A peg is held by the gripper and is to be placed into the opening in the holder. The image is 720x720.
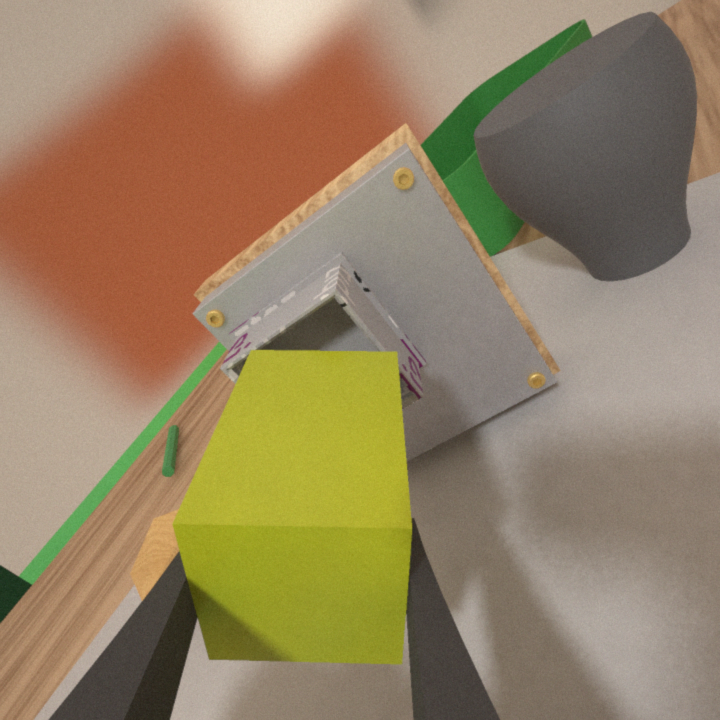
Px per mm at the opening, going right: 3.4
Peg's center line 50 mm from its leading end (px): (304, 566)
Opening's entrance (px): (322, 383)
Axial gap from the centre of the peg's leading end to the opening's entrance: 11 mm

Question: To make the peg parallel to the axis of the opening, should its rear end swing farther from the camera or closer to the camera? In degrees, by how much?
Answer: 0 degrees

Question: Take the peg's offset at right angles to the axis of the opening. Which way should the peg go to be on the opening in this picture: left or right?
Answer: left

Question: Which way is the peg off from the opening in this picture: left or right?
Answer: right
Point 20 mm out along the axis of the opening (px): (315, 425)
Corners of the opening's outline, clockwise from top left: (230, 370), (334, 299), (413, 396), (313, 454)
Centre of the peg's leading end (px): (326, 410)
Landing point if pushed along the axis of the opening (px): (329, 388)
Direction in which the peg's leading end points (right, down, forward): [0.02, -0.50, 0.87]

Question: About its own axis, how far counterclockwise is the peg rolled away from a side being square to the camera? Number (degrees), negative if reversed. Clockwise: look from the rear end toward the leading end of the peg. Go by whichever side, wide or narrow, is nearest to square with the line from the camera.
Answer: +9

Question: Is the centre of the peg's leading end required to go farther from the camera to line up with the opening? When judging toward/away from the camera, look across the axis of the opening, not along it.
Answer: No

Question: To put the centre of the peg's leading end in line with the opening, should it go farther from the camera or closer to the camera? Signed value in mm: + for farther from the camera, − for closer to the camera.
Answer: -1
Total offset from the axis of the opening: 3 mm
